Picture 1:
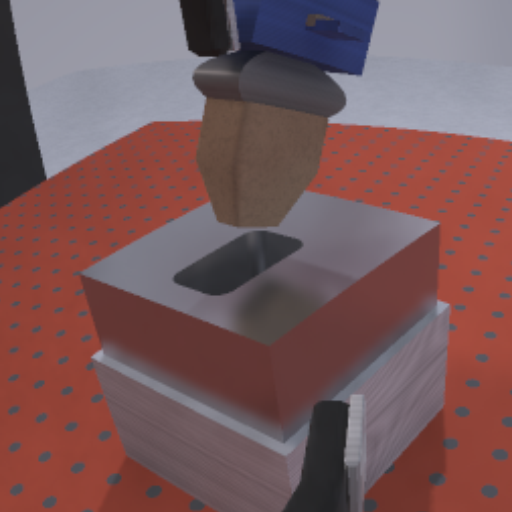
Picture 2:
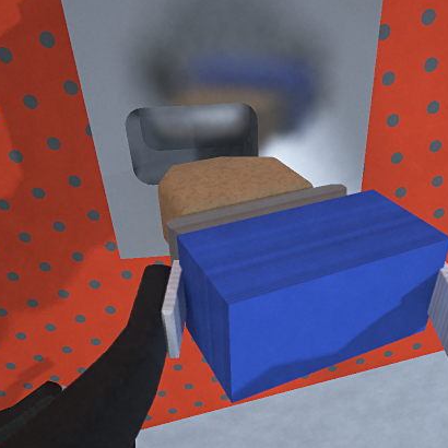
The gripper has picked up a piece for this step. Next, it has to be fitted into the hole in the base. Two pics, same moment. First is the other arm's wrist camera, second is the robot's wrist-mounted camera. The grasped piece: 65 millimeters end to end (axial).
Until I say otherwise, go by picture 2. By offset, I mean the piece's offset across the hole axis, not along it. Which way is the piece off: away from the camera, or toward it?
away

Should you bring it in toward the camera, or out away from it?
In toward the camera

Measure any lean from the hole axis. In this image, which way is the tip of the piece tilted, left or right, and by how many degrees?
Left, 22 degrees

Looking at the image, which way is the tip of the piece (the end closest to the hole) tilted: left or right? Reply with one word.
left

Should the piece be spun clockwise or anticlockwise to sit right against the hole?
anticlockwise

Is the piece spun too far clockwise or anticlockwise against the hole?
clockwise

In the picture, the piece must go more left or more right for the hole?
More left
